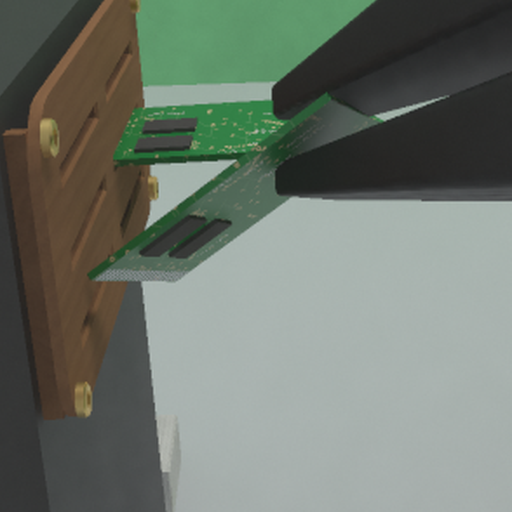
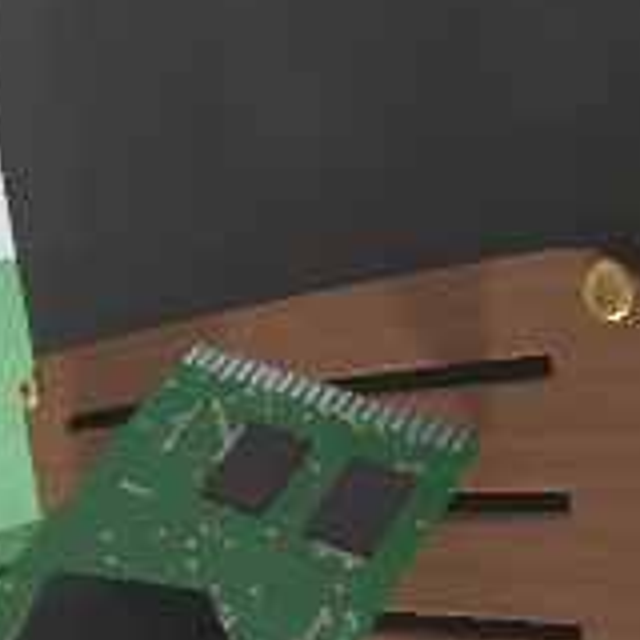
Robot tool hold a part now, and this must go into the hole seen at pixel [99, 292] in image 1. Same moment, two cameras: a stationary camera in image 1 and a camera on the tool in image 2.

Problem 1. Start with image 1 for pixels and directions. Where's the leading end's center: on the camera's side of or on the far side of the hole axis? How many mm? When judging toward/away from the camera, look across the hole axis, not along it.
far side, 7.0 mm
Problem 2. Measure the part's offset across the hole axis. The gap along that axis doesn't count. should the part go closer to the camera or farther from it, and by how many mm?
closer to the camera, 7.0 mm
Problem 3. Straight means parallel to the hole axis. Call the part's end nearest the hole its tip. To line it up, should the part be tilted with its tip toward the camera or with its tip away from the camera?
Tilt it 15.3° with its tip toward the camera.
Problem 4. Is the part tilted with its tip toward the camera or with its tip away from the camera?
It's tilted 15.3° with its tip away from the camera.
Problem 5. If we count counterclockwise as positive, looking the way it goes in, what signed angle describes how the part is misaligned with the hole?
-28.9°
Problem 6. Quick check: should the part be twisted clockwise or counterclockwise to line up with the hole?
counterclockwise
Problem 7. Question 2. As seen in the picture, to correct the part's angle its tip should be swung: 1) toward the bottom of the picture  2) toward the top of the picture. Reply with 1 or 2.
2
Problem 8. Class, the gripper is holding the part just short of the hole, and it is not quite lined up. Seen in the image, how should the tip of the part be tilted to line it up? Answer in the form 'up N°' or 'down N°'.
up 31.8°
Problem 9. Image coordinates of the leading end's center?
[133, 278]
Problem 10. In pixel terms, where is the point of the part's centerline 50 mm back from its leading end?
[330, 132]
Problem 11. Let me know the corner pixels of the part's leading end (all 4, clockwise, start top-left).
[86, 274], [171, 276], [175, 282], [90, 281]
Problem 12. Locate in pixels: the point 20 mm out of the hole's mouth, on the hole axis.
[198, 288]
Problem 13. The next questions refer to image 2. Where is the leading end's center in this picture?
[331, 388]
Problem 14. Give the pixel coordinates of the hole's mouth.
[407, 380]
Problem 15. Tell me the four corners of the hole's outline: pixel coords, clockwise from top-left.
[287, 384], [548, 354], [551, 378], [290, 404]
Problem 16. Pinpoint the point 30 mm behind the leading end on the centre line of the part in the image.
[205, 563]
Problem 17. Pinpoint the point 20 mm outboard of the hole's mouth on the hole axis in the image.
[295, 398]
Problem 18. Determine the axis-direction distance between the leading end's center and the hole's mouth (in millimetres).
6.1 mm
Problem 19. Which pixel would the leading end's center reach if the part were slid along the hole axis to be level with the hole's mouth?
[363, 383]
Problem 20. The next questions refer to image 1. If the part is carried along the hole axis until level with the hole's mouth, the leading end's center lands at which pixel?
[104, 279]
